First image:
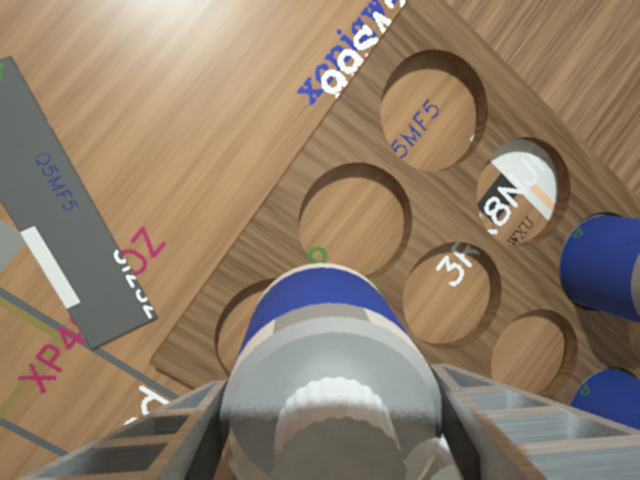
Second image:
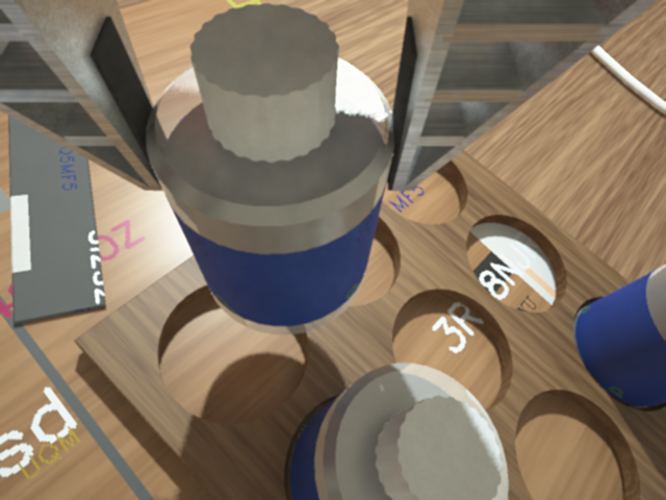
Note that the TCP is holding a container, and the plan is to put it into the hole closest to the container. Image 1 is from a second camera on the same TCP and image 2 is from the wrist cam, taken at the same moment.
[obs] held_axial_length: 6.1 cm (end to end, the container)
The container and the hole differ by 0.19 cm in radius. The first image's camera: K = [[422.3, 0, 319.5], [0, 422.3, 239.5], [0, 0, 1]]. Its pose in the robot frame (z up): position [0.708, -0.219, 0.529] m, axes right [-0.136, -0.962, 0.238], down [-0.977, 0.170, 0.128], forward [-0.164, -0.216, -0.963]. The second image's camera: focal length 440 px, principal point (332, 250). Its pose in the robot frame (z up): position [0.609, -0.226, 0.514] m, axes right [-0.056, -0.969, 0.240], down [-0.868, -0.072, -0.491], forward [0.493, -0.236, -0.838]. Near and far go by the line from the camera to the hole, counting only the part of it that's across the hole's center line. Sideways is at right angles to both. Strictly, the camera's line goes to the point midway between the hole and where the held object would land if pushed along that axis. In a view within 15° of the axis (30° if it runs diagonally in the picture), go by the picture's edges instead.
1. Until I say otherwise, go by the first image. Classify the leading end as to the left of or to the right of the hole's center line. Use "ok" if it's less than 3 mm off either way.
Right

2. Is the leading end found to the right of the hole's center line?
Yes

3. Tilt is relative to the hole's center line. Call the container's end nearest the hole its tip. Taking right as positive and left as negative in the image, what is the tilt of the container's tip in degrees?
10.7°

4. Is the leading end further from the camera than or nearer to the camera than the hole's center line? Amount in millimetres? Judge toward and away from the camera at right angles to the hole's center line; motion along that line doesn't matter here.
Nearer, 8 mm

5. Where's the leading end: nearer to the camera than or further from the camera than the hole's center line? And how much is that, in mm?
Nearer, 8 mm
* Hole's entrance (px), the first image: (276, 337)
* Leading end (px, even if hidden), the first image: (321, 329)
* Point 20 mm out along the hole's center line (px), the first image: (285, 359)
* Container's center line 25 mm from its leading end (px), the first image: (325, 368)
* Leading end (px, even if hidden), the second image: (287, 262)
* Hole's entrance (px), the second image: (236, 345)
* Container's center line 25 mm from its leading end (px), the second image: (281, 204)
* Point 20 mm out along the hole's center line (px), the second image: (240, 322)
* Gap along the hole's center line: 32 mm
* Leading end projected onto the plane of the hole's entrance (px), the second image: (271, 309)
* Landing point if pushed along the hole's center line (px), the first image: (299, 300)

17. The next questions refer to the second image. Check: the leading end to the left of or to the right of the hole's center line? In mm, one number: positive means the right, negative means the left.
8

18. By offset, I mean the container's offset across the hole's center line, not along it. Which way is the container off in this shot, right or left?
It's off to the right.

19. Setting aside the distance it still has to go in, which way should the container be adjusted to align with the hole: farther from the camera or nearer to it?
Nearer

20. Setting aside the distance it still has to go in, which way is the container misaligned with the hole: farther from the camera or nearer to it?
Farther
